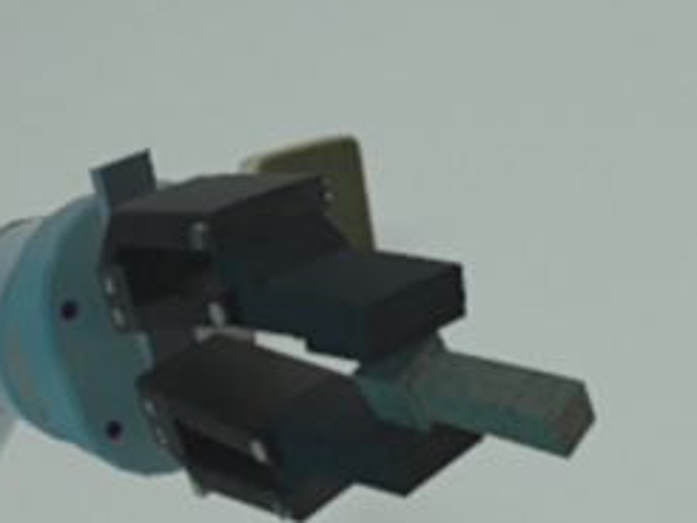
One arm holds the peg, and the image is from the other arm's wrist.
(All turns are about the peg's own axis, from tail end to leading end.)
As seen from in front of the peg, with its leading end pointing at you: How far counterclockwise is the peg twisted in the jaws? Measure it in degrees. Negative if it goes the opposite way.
22
